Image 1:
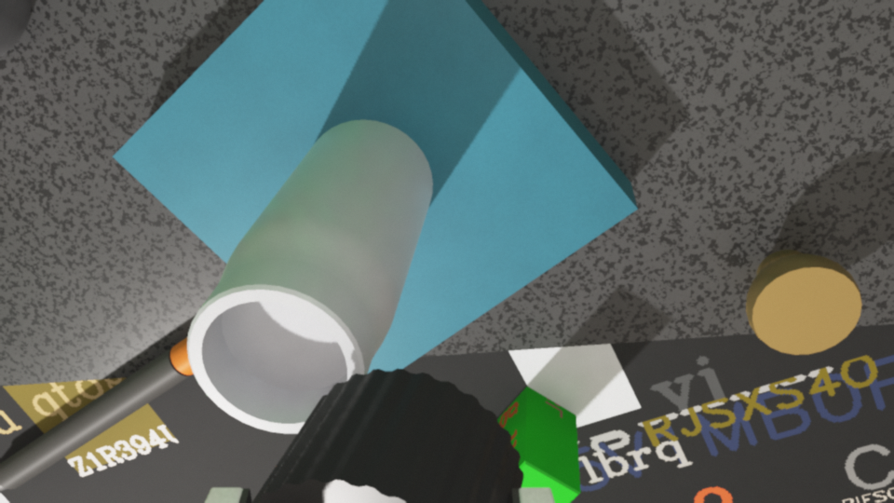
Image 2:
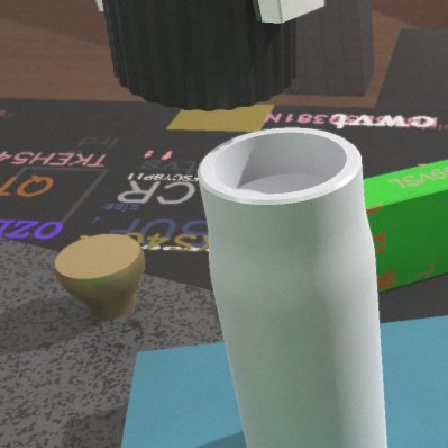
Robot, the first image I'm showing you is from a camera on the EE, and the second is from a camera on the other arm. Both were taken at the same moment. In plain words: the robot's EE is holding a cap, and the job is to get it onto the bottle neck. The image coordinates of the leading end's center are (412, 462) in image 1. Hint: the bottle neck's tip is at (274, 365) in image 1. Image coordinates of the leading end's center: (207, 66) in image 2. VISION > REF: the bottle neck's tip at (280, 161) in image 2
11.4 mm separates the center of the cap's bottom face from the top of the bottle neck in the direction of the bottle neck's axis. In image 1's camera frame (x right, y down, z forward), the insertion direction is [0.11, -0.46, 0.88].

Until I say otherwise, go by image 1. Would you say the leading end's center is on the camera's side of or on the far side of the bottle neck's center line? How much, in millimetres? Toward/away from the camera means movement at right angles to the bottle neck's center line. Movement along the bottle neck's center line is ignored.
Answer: Far side, 1 mm

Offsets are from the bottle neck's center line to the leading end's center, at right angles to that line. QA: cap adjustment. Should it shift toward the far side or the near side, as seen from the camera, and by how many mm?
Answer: Near side, 1 mm

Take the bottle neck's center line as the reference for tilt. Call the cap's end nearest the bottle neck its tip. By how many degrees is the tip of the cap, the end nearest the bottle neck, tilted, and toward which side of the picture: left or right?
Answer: 8° to the right

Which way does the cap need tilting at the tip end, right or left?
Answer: Left
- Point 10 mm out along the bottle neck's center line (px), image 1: (256, 399)
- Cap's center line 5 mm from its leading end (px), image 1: (404, 482)
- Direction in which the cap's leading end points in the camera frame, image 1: [0.26, -0.43, 0.86]
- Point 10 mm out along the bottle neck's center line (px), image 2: (273, 115)
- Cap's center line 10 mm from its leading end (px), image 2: (203, 22)
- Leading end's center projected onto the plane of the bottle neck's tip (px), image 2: (216, 115)
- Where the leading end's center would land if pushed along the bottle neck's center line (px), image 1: (421, 418)

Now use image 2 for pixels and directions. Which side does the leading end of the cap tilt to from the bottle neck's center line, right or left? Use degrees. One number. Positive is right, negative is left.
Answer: -5

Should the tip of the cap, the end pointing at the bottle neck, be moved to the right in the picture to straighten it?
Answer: Yes

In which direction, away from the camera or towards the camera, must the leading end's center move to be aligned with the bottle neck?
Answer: Towards

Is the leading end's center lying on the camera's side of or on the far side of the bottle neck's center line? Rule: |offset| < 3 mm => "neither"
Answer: Far side
